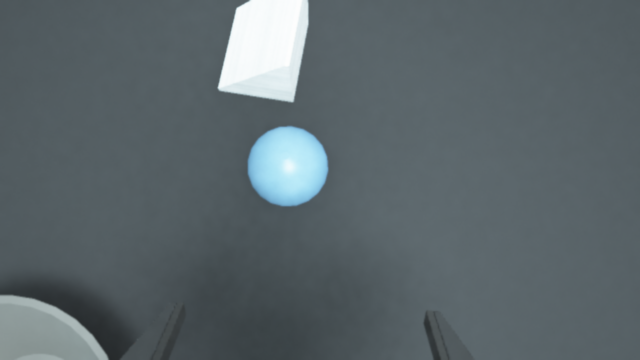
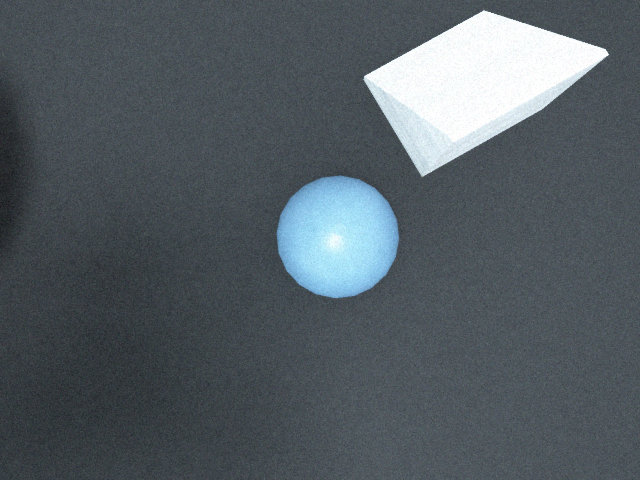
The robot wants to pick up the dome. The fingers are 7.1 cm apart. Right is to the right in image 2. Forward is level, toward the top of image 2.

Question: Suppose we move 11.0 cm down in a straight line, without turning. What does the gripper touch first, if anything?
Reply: The table
